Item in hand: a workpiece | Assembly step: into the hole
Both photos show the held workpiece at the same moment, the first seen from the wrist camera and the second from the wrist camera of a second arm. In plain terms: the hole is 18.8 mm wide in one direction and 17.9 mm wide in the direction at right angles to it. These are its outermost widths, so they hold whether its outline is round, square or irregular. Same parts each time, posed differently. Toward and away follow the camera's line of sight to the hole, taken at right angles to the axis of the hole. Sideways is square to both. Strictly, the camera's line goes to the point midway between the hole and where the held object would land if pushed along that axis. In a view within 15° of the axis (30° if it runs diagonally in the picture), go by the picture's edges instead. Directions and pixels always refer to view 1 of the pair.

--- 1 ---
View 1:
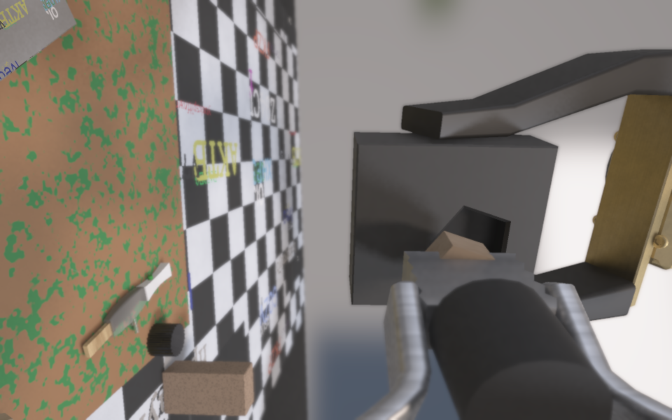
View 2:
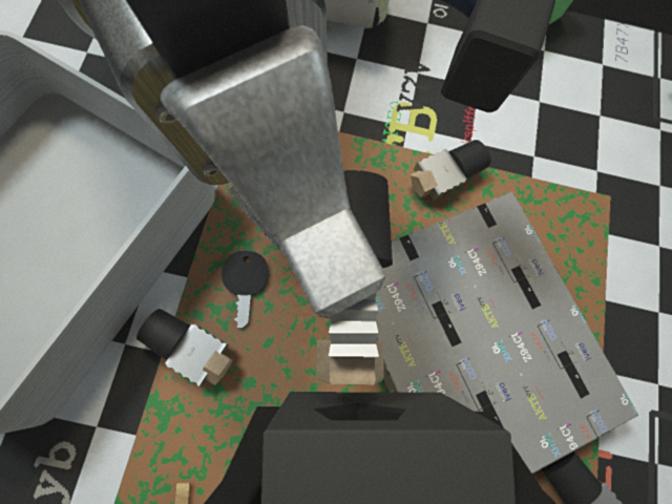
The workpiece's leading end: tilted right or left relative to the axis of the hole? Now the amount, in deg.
1° right

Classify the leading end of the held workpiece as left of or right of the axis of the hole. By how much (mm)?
6.8 mm left

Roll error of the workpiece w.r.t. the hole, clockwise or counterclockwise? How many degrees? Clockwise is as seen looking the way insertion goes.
0°

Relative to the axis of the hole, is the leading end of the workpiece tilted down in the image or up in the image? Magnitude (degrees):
0°

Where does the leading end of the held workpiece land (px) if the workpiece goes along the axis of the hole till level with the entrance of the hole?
[444, 250]

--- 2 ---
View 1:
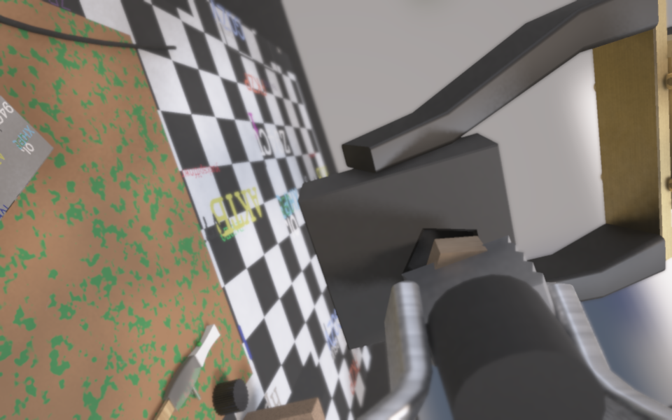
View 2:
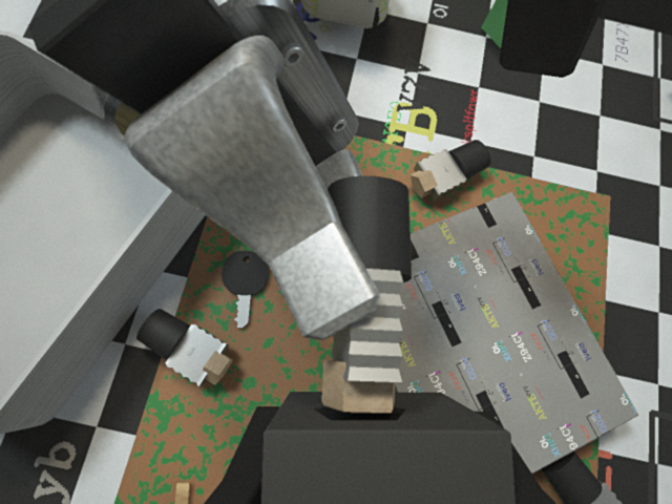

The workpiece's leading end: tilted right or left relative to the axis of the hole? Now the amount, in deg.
2° right

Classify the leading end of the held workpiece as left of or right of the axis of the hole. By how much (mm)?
2.1 mm right

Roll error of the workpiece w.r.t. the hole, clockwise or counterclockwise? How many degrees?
7° counterclockwise

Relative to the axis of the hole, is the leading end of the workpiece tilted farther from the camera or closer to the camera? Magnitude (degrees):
3° farther

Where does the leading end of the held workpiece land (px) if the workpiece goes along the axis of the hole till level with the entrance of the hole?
[454, 260]
